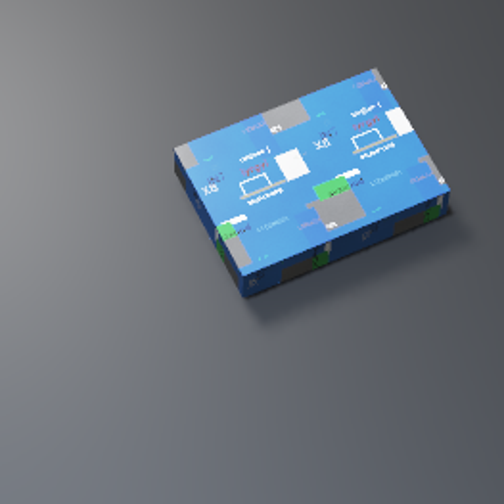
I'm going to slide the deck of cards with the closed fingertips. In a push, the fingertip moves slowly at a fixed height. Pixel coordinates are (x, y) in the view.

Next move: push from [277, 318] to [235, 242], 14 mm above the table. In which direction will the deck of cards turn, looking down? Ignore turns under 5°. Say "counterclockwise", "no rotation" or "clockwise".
clockwise
